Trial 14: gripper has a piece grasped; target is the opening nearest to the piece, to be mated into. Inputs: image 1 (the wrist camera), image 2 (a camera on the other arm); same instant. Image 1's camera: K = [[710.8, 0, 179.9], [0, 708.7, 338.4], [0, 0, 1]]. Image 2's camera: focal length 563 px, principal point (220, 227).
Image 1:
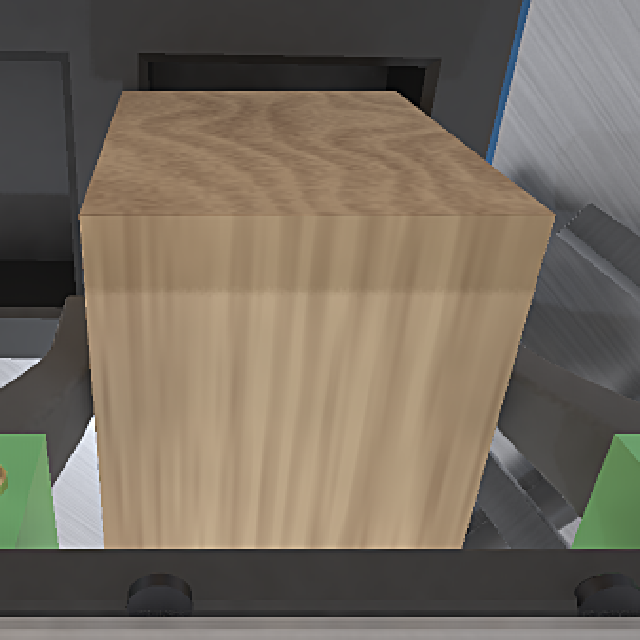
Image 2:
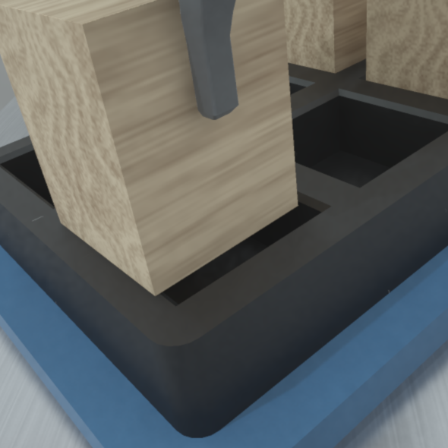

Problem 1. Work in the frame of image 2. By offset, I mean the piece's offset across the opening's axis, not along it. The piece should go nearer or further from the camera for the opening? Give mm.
Nearer, 2.2 mm.
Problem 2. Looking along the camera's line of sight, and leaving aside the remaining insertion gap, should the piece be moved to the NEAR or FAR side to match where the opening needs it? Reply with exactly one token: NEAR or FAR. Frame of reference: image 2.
NEAR
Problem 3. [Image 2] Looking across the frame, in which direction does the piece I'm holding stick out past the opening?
To the left.
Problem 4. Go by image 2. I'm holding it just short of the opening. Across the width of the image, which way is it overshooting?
To the left.
